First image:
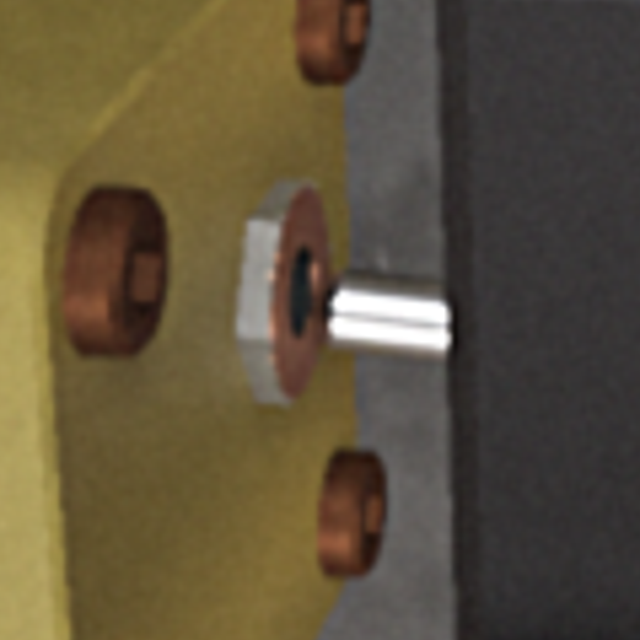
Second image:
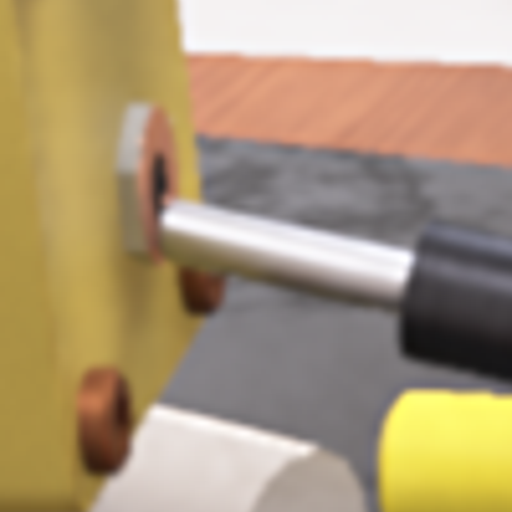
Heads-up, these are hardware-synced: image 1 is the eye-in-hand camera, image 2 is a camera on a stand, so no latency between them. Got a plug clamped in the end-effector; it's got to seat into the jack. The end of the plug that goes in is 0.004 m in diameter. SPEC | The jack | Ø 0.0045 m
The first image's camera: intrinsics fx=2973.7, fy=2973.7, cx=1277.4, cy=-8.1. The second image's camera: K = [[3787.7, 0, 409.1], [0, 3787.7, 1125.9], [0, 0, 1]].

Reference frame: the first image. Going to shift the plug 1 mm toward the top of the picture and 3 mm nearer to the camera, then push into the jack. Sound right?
Not yet. Tilt the plug's tail end 4.9 deg toward the top of the picture and 12.8 deg nearer to the camera, pivoting on its tip. Then make that move, and push it straight in.
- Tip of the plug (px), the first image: [324, 306]
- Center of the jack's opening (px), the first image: [300, 291]
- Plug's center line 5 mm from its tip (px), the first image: [430, 319]
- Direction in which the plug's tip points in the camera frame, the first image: [-0.95, -0.15, -0.26]
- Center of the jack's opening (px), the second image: [159, 186]
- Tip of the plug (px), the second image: [163, 229]
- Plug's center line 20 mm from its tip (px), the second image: [452, 296]
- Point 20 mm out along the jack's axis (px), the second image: [461, 184]
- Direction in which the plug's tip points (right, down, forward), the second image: [-0.94, -0.27, 0.23]
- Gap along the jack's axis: 0 mm
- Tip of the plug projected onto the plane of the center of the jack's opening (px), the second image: [156, 229]
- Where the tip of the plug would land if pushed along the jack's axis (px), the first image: [314, 306]
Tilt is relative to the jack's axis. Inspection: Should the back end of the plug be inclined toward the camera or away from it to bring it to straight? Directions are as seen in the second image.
The back end should be inclined 6.0° away from the camera.
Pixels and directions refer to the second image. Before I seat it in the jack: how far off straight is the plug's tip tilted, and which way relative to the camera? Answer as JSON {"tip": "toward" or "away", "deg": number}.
{"tip": "away", "deg": 6.0}
